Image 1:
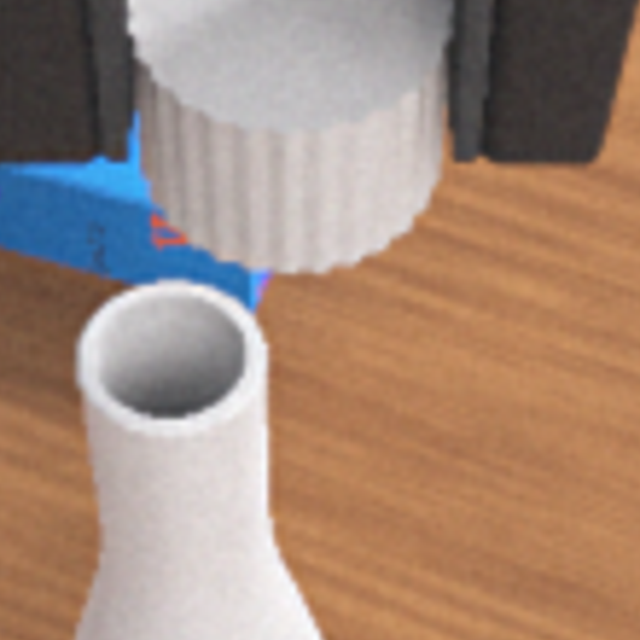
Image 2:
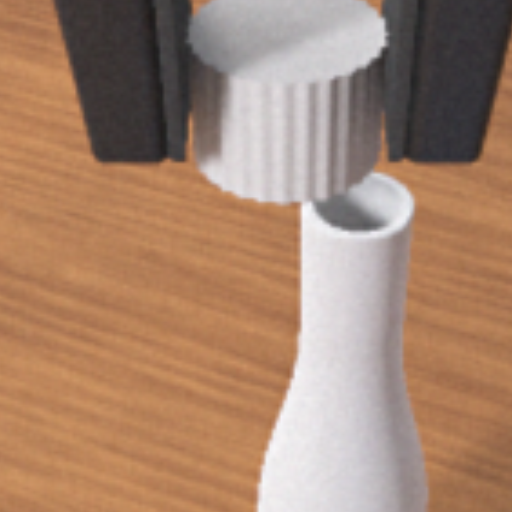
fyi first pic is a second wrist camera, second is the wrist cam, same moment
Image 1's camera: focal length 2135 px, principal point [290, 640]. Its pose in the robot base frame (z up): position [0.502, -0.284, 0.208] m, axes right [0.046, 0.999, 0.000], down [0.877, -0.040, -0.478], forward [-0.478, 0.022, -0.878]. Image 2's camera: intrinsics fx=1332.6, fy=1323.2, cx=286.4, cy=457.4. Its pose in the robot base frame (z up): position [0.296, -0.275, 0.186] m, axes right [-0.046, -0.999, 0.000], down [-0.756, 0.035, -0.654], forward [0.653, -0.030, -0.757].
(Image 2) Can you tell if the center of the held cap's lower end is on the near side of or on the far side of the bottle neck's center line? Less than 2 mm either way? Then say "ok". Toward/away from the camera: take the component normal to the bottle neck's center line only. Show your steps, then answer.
Image 2: leading end at [286, 148], bottle neck at [358, 203]
Image 1: leading end at [290, 151], bottle neck at [170, 355]
Let g be the gap along the axis, d the offset away from image 2's camera, and s the offset to the right in image 2
s ≈ -7.9 mm
In image 2 it looks 5.3 mm out along the axis: 0.79 g + 0.62 d + 0.02 s = 5.3
In image 1 it looks 12.3 mm out along the axis: 0.59 g - 0.8 d + 0.1 s = 12.3
Solving: g = 12.5 mm, d = -7.1 mm
Final answer: Near side

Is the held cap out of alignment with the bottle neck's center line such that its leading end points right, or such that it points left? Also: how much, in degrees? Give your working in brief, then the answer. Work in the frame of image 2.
Leading end at [286, 148]
10 mm back along its center line: [287, 61]
If it were straight, that would be at [286, 63]
The difference has a component of 0.1 px left
At about 10.26 px/mm, that's 0.1 / 10.26 = 0.0 mm
Its back end leans asin(0.0 / 10) = 0° that way
Final answer: 0°

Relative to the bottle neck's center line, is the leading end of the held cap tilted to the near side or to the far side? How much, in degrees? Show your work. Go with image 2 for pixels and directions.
Leading end at [286, 148]
10 mm back along its center line: [287, 61]
If it were straight, that would be at [286, 63]
The difference has a component of 2.2 px to the far side
At about 5.72 px/mm, that's 2.2 / 5.72 = 0.4 mm
Its back end leans asin(0.4 / 10) = 2° that way, so its leading end points to the near side
Final answer: 2° to the near side

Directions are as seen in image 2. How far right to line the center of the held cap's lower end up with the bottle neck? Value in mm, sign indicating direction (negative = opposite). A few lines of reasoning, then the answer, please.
Leading end at [286, 148], bottle neck at [358, 203]
Gap along the axis ≈ 12.5 mm
Pushed straight on, it lands at [286, 242]
Its miss has a component of 70.4 px left
Scale that way ≈ 8.94 px/mm
Offset = 70.4 / 8.94 = 7.9 mm
Final answer: 7.9

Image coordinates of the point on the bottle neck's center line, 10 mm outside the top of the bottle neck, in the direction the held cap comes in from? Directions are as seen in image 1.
[163, 261]

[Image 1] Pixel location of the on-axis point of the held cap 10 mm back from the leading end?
[290, 42]

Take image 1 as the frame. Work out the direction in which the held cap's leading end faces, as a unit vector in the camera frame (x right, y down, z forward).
[0.00, 0.44, 0.90]

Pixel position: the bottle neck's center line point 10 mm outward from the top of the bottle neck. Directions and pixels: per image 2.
[362, 129]

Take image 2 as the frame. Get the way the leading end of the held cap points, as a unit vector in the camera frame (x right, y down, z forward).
[0.00, 0.68, 0.73]

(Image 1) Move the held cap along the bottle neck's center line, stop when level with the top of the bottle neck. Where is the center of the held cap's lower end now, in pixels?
[290, 274]
